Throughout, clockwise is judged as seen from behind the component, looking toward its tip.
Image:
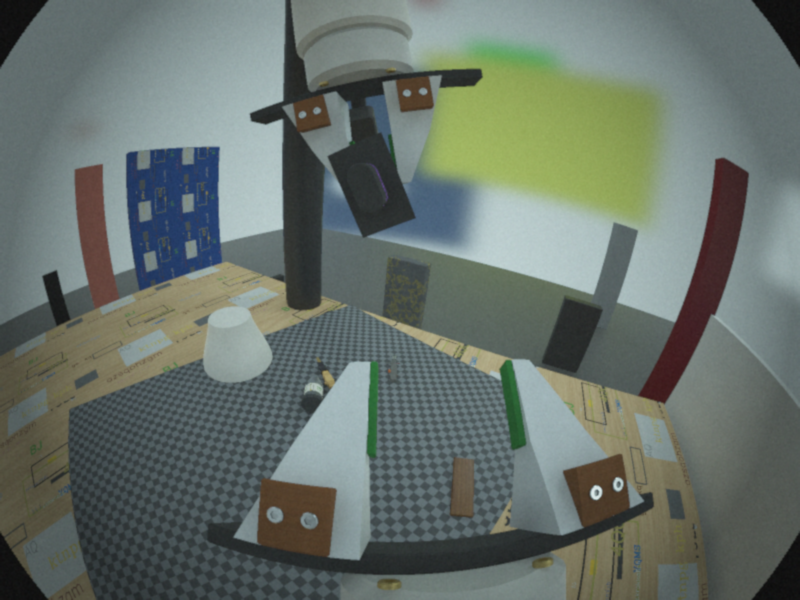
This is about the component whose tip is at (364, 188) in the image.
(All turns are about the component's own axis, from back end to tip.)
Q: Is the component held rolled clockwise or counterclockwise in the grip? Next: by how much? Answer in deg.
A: clockwise, 13 degrees
